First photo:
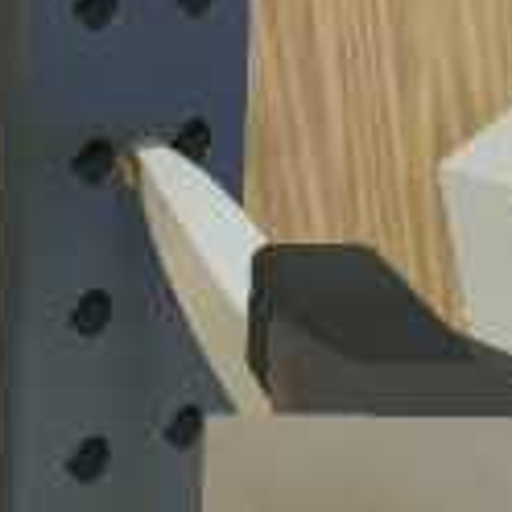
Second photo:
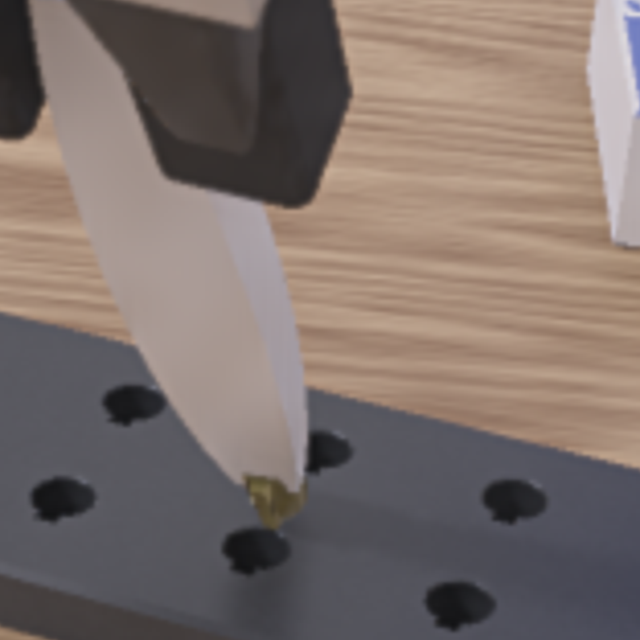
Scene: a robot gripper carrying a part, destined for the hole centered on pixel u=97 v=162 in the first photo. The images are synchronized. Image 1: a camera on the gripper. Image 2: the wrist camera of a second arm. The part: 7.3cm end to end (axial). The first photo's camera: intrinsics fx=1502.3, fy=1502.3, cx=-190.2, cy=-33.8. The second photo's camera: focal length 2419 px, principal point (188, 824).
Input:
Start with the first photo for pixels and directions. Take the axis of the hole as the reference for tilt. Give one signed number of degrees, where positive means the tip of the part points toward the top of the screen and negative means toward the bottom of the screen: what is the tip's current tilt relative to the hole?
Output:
13
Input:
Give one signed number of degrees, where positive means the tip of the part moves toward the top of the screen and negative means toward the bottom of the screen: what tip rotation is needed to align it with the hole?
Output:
-13
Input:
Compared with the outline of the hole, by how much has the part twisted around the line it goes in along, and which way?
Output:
Anticlockwise, 7°.
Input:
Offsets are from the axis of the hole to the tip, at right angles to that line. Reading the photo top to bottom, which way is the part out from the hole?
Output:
Toward the top
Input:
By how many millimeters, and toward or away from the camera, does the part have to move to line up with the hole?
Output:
5 mm toward the camera.
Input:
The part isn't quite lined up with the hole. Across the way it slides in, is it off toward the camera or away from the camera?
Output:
away
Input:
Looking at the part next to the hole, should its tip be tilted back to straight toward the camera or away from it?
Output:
Its tip should be tilted back toward the camera.
